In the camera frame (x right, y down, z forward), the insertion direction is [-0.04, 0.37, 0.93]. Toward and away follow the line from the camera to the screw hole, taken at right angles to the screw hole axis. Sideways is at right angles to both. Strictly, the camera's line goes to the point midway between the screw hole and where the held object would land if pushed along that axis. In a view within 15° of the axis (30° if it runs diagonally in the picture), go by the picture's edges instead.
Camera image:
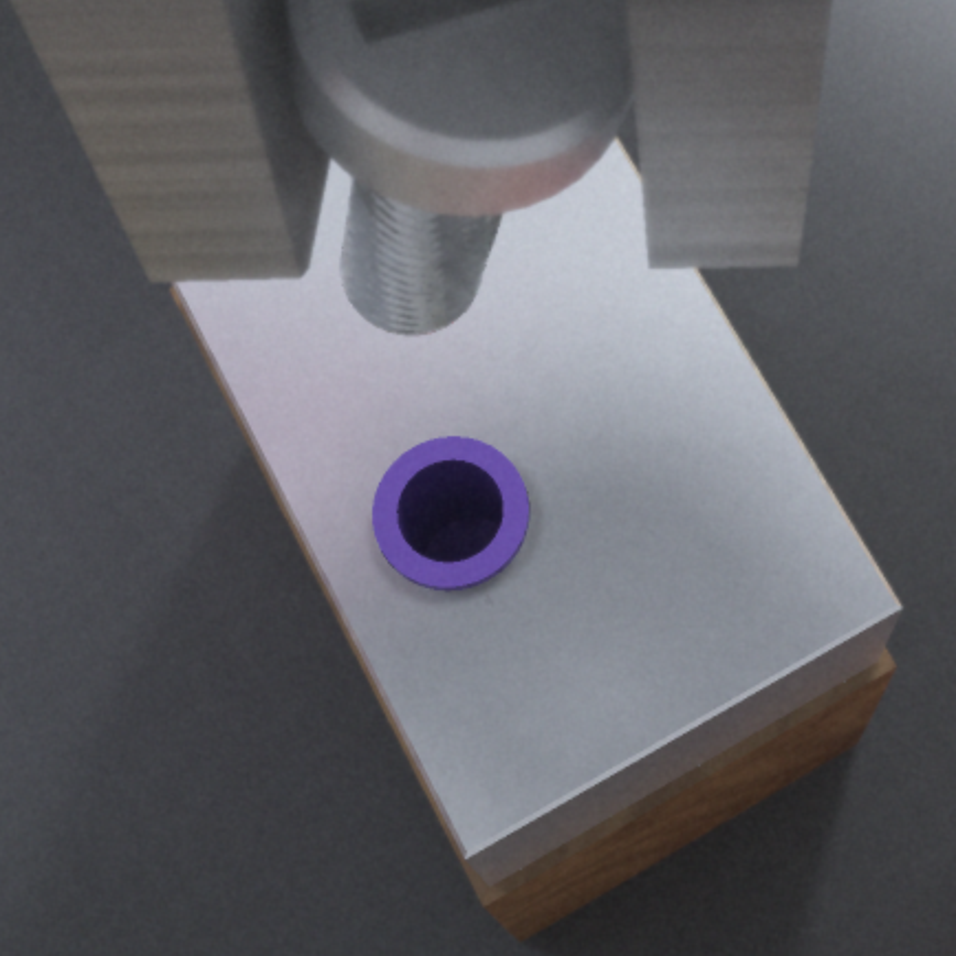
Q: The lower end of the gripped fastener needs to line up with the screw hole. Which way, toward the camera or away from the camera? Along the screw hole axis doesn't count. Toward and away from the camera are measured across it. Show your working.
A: Tip at (410, 272), screw hole at (450, 510)
Gap along the axis ≈ 67.4 mm
Pushed straight in, it lands at (505, 563)
Its miss has a component of 68.5 px toward the camera
Scale that way ≈ 11.11 px/mm
Offset = 68.5 / 11.11 = 6.2 mm
=> away
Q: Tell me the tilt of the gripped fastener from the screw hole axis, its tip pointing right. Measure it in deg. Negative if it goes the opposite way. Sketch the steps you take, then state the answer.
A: Tip at (410, 272)
30 mm back along its center line: (467, 31)
If it were straight, that would be at (323, 7)
The difference has a component of 126.3 px right
At about 23.68 px/mm, that's 126.3 / 23.68 = 5.3 mm
Its top leans asin(5.3 / 30) = 10° that way, so its tip points left
=> -10
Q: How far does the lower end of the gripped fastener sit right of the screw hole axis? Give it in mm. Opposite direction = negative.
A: 2.9
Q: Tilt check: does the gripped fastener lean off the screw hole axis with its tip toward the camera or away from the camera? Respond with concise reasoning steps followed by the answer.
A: Tip at (410, 272)
30 mm back along its center line: (467, 31)
If it were straight, that would be at (323, 7)
The difference has a component of 60.3 px toward the camera
At about 20.73 px/mm, that's 60.3 / 20.73 = 2.9 mm
Its top leans asin(2.9 / 30) = 6° that way, so its tip points away from the camera
=> away
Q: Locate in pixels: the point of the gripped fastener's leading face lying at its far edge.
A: (389, 210)
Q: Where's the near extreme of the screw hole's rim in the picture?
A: (467, 558)
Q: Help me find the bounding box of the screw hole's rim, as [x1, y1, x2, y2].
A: [397, 460, 503, 562]
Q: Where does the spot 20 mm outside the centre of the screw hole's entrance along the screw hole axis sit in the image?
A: (423, 442)
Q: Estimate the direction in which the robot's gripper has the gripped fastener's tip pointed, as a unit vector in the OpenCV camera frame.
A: [-0.24, 0.34, 0.91]
